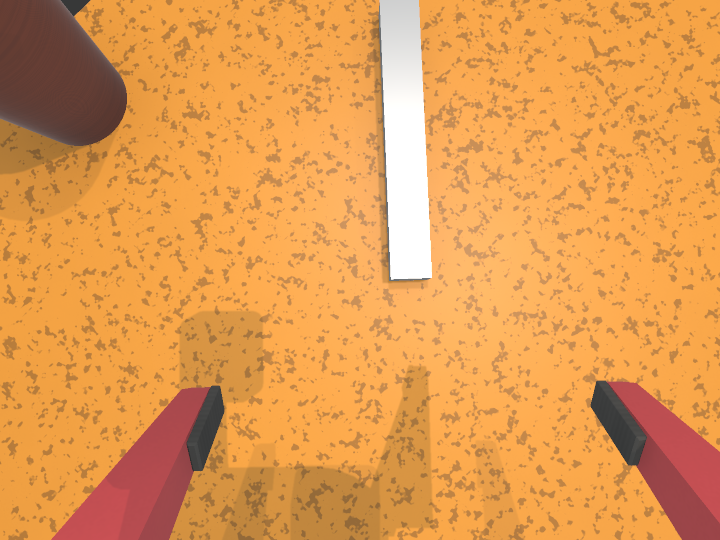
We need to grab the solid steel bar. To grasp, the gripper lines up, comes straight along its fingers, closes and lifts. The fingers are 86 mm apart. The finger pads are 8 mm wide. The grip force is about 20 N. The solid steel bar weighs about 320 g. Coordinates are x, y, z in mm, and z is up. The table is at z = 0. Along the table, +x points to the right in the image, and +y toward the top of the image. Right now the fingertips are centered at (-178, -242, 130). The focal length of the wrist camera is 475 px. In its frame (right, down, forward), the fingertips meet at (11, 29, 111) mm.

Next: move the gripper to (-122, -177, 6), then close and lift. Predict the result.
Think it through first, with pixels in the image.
Open fingertips: (407, 221) and (578, 218)
Their height above the table: 6 mm
Way in: a finger hits the solid steel bar at (406, 235).
Answer: A finger hits the solid steel bar on the way in.

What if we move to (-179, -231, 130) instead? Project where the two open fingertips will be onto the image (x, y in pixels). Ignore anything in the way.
(220, 351) and (586, 346)

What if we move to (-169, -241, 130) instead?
(258, 394) and (627, 389)

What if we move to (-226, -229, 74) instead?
(135, 332) and (378, 328)

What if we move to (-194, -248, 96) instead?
(202, 396) and (485, 392)
